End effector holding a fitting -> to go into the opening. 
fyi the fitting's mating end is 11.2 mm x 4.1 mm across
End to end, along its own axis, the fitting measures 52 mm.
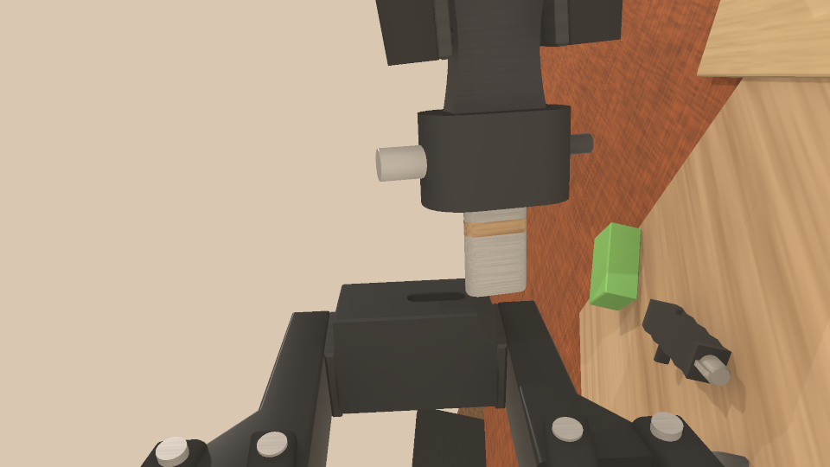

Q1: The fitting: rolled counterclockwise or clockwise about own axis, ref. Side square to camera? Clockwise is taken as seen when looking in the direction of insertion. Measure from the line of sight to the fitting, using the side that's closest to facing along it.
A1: Counterclockwise
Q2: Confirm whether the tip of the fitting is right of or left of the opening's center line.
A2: Right
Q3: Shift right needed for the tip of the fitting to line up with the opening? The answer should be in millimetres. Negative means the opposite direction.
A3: -11.2
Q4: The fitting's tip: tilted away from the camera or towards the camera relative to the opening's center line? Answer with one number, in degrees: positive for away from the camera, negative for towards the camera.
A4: -1.3
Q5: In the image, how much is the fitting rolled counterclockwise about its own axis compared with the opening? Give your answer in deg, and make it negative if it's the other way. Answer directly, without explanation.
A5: 11.3
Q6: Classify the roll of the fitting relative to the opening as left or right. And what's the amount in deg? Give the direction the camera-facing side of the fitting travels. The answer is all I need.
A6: Right, 11.3 degrees
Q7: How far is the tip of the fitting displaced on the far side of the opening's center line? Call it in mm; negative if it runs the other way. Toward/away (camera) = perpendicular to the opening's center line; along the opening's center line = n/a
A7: -10.3
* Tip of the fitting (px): (496, 290)
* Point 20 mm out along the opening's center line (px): (432, 197)
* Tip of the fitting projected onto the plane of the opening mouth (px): (496, 316)
